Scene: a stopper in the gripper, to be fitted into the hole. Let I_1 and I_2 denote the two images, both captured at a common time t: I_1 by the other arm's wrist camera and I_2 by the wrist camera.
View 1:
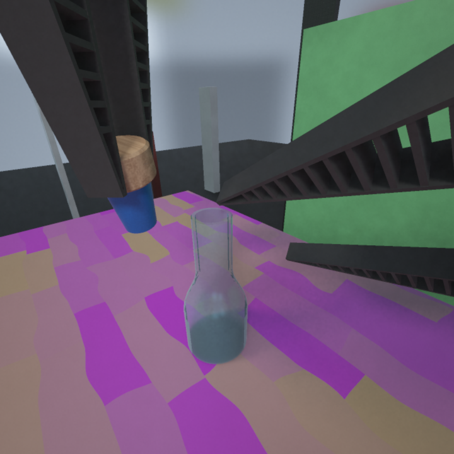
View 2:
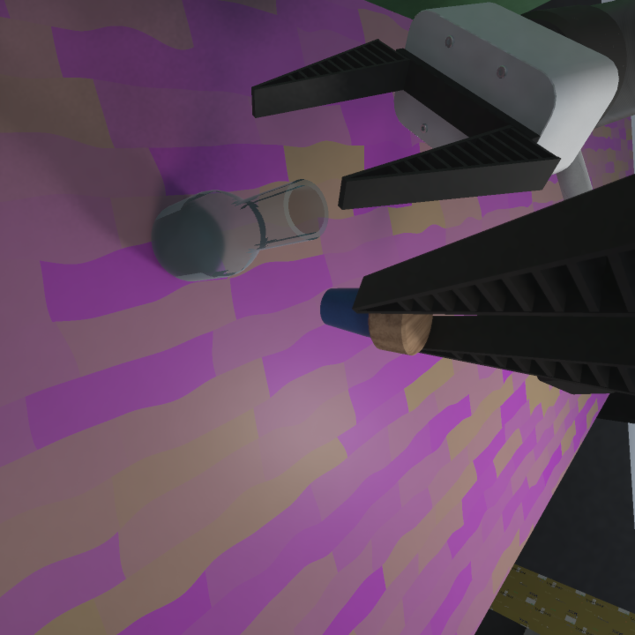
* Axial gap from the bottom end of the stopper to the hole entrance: 6.0 mm
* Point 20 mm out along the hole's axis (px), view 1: (209, 179)
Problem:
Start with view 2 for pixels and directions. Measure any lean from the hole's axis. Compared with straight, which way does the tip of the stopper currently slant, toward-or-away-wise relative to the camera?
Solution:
Toward the camera
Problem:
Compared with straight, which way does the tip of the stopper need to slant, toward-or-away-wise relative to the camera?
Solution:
Away from the camera
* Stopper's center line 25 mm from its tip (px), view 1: (123, 174)
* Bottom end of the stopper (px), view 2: (330, 306)
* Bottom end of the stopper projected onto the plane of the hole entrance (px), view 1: (143, 234)
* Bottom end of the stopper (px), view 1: (141, 223)
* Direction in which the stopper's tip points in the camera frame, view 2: [-0.82, -0.13, 0.56]
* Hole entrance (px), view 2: (307, 209)
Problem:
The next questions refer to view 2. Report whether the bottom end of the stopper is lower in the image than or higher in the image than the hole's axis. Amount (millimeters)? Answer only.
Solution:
Lower, 37.6 mm
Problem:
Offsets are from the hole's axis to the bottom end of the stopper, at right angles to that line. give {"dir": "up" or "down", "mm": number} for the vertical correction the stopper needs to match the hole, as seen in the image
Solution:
{"dir": "up", "mm": 37.6}
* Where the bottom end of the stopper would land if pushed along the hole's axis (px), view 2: (319, 307)
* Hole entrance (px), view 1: (211, 215)
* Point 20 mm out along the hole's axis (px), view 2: (345, 199)
